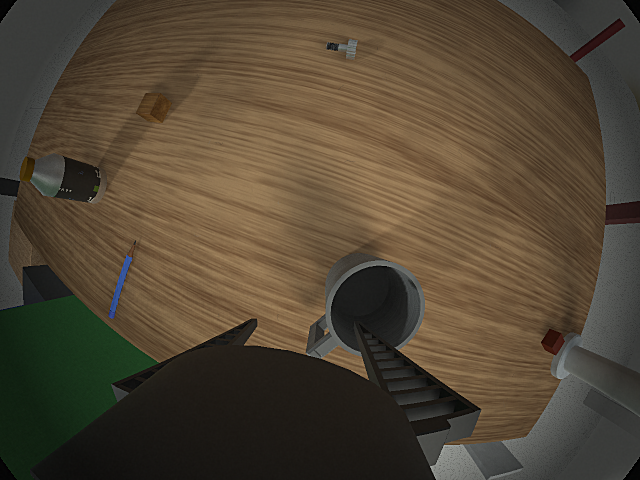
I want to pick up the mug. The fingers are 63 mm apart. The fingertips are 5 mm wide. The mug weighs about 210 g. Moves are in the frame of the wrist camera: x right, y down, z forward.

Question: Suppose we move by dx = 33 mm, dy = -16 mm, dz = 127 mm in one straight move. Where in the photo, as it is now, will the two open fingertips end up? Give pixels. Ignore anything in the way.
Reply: (312, 273) and (366, 273)

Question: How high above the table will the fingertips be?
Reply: -21 mm

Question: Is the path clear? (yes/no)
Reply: no

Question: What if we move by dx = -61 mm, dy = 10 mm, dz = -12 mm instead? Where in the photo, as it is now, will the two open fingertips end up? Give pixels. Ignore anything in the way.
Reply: (172, 332) and (256, 344)

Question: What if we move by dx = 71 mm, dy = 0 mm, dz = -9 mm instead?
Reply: (367, 327) and (456, 320)
